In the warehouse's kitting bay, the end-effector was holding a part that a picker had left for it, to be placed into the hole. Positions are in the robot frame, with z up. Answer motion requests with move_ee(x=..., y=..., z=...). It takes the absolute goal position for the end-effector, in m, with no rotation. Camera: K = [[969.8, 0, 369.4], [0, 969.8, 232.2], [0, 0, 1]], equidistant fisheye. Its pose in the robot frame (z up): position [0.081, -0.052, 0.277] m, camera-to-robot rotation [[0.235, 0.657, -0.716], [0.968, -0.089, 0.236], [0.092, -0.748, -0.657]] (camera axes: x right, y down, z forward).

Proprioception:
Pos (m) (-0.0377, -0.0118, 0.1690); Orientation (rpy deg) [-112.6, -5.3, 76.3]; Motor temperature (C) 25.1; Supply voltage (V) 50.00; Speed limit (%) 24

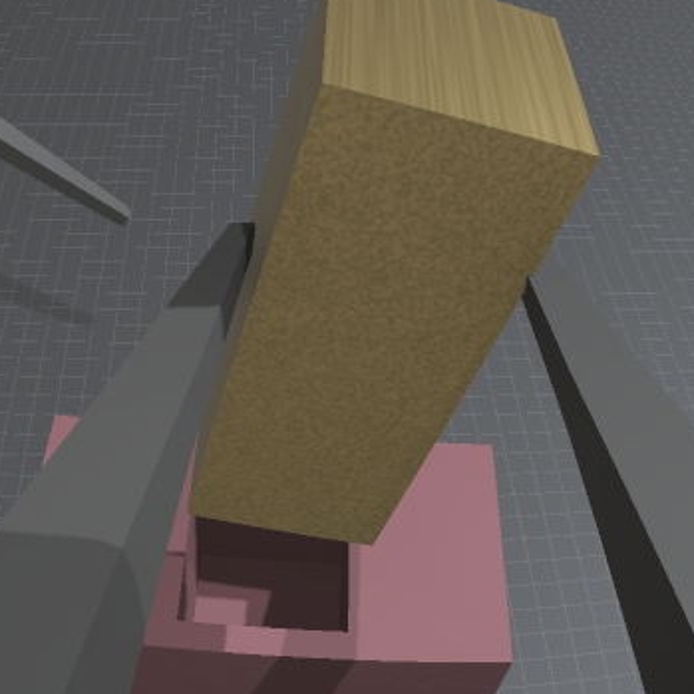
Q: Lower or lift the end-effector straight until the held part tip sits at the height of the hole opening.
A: move_ee(x=-0.0377, y=-0.0118, z=0.1208)
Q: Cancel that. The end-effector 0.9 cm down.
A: move_ee(x=-0.0377, y=-0.0118, z=0.1600)
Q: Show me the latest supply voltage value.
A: 50.00 V
